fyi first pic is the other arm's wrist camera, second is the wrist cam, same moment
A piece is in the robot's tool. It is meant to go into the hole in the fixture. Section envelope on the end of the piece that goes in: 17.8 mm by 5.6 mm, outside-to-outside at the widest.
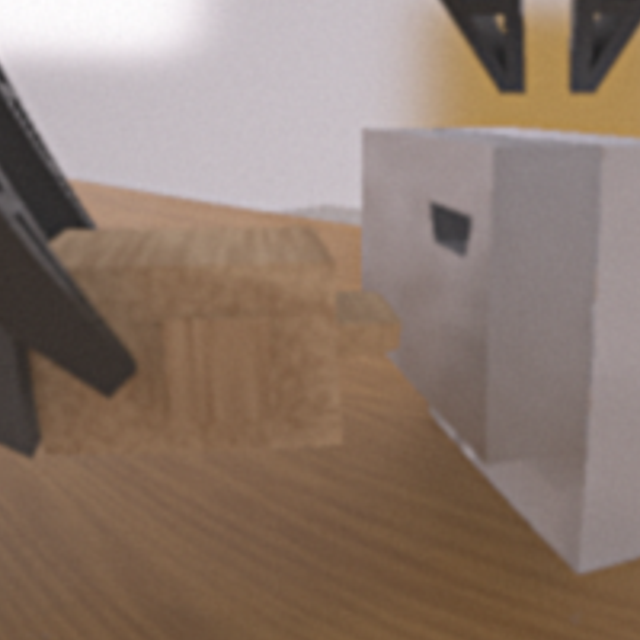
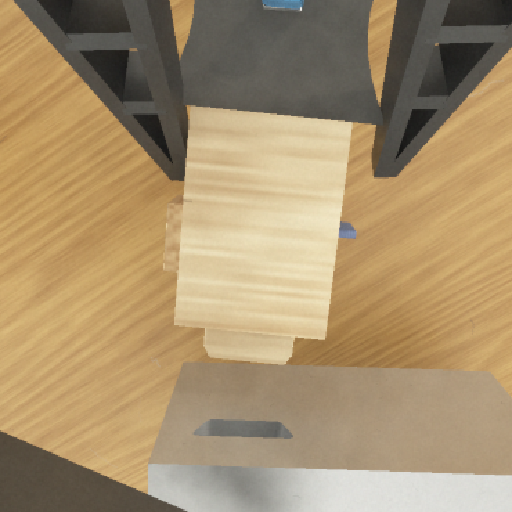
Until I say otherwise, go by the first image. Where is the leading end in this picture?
(390,321)
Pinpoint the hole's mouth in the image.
(449,229)
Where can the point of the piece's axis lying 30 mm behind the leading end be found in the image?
(181,330)
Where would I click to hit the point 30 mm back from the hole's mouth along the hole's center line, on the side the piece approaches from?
(240,235)
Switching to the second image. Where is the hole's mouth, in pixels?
(243,428)
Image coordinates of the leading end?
(247,356)
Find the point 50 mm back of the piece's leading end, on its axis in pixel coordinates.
(272,106)
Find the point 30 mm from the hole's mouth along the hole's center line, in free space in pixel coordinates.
(247,272)
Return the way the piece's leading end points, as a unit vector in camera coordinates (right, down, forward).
[-0.10, 0.97, 0.21]
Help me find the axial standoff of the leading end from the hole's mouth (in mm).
8.8 mm
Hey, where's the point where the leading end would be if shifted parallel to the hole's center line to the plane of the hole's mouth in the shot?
(246,396)
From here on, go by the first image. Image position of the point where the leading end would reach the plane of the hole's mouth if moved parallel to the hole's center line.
(447,317)
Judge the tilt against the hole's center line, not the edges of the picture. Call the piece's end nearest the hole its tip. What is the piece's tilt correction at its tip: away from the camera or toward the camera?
The tip needs 4° away from the camera.
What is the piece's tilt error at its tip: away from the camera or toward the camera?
The tip is off by 4° toward the camera.
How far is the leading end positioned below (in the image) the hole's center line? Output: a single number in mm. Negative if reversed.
12.9
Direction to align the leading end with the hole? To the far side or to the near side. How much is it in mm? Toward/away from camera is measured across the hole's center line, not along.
near side, 3.0 mm
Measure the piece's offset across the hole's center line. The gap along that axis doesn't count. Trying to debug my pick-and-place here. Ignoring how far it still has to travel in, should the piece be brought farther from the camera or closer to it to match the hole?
Closer
